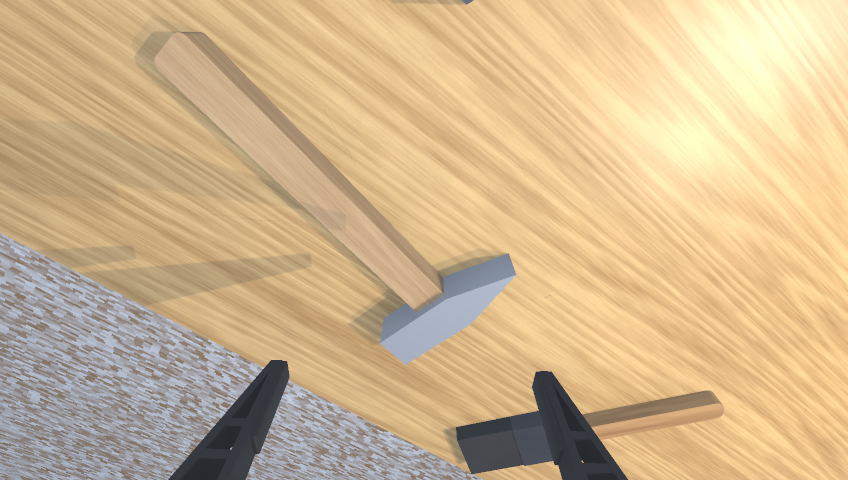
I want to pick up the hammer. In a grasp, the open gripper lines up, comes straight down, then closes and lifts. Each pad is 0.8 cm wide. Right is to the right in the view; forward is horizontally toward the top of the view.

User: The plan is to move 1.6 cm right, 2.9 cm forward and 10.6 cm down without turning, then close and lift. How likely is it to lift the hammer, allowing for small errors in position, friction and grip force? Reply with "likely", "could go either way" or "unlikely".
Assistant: unlikely

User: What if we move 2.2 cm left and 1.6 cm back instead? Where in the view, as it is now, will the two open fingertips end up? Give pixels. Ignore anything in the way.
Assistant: (238, 398) and (470, 408)

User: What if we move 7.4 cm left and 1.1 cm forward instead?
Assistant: (73, 343) and (328, 354)
